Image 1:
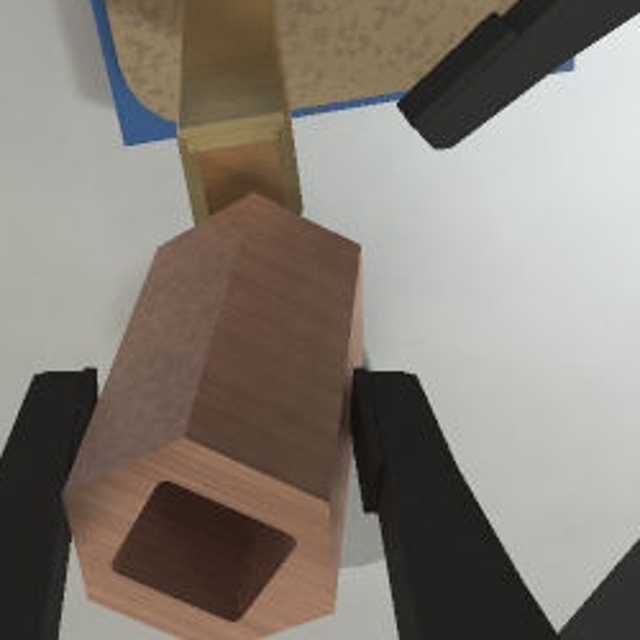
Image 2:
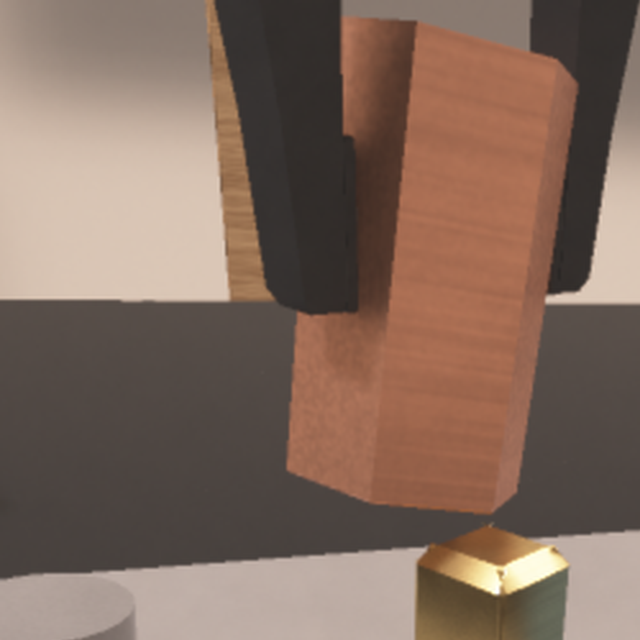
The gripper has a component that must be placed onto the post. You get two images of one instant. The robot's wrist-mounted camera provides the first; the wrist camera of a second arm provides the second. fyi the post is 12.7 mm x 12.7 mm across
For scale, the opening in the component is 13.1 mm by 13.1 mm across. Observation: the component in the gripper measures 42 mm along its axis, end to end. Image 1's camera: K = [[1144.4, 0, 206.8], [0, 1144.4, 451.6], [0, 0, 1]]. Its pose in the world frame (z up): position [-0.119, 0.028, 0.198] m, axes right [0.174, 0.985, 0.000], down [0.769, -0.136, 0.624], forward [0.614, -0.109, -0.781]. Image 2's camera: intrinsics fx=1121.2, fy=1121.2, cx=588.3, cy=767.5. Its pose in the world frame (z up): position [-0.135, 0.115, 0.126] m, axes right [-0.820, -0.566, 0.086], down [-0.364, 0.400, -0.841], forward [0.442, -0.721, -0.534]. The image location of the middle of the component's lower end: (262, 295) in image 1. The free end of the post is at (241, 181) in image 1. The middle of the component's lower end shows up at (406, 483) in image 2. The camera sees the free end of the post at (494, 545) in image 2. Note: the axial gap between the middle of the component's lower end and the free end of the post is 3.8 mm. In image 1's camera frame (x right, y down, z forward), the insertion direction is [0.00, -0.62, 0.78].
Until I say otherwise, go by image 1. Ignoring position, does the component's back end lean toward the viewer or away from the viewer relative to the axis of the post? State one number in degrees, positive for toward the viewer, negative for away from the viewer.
-1
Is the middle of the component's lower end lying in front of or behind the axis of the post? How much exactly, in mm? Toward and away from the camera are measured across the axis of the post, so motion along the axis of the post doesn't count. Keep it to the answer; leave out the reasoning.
Behind, 13 mm
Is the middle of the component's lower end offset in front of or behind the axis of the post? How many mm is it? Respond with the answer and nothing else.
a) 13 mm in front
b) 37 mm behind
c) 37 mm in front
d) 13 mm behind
d
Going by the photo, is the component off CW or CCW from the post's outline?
It's off 34° CW.
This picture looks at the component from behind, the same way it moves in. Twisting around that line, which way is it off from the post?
Clockwise.
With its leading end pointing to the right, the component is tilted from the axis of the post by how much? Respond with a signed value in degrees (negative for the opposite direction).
10
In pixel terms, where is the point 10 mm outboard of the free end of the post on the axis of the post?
(243, 223)
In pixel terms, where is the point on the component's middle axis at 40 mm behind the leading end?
(205, 536)
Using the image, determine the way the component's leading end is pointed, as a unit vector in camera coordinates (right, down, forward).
[0.16, -0.64, 0.75]
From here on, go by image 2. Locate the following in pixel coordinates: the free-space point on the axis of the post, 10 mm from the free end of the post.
(498, 455)
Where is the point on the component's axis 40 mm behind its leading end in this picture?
(451, 78)
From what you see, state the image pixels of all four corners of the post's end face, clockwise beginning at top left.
(426, 544), (487, 521), (560, 546), (501, 572)
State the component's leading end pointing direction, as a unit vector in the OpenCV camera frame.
[-0.18, 0.90, 0.41]
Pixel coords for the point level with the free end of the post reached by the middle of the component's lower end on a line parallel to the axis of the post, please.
(406, 516)
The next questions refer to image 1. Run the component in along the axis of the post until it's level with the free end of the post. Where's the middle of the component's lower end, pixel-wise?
(261, 278)
